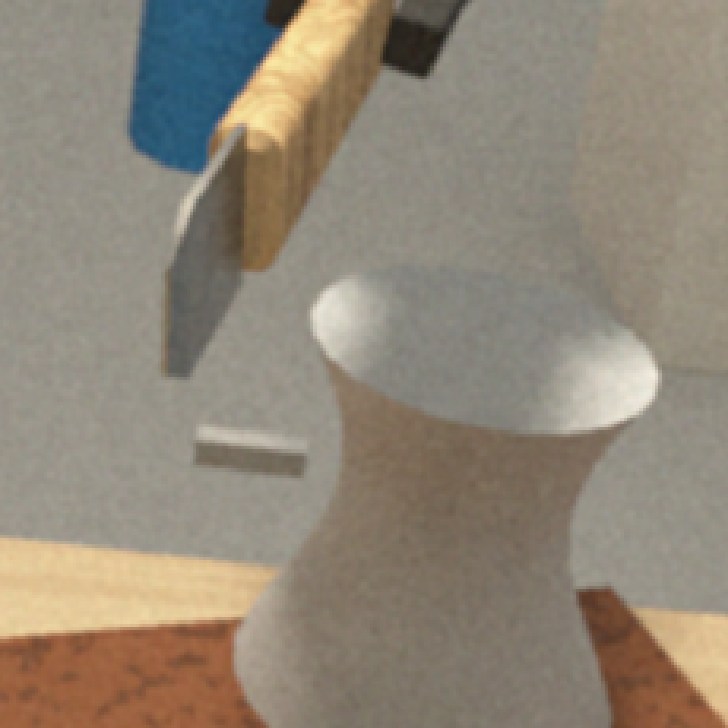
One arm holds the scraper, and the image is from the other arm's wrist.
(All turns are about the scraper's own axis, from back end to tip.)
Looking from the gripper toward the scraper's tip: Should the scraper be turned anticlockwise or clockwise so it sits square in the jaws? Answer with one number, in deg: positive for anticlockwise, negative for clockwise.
13
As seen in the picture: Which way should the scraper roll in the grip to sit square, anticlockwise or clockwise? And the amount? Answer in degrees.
13° clockwise
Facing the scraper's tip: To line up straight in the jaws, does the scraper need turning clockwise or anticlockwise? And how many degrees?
13° clockwise
